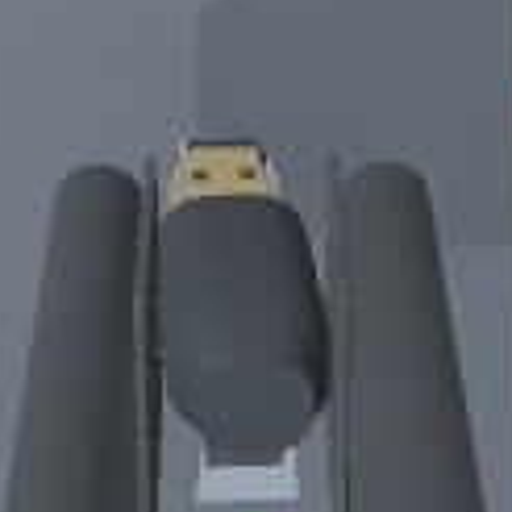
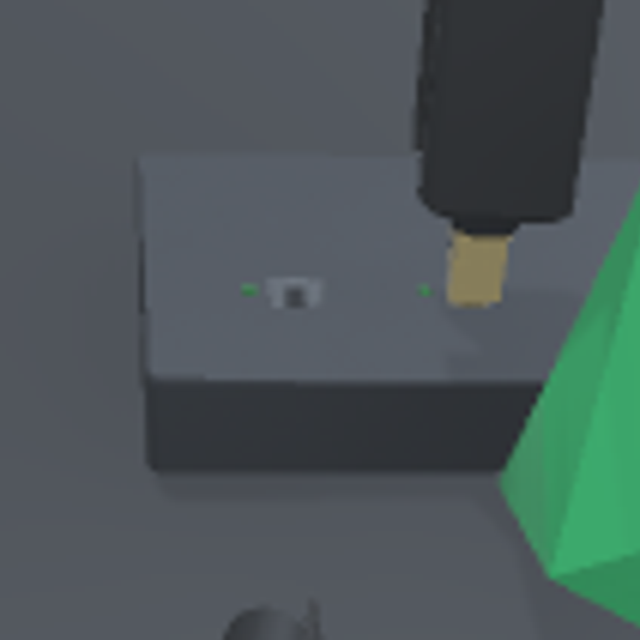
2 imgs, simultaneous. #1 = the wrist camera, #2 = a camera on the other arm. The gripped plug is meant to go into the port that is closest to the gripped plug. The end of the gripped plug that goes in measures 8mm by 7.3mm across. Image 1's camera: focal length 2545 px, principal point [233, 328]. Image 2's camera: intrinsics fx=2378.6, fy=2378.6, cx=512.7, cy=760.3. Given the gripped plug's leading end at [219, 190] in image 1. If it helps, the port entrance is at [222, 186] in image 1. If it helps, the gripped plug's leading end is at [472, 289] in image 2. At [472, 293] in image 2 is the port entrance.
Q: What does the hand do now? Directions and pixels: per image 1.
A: Tilt the gripped plug's tail end 6 degrees left and 3 degrees farther from the camera, pivoting on its leading end. Twist it 3 degrees counterclockwise, as seen from its tail end. Then push it straight in.
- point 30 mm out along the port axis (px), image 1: [200, 371]
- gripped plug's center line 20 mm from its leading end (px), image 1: [238, 299]
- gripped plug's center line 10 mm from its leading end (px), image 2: [481, 229]
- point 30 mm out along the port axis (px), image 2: [489, 92]
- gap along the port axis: 1 mm
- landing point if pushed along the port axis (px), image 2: [472, 293]
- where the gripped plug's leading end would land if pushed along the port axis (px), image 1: [219, 187]
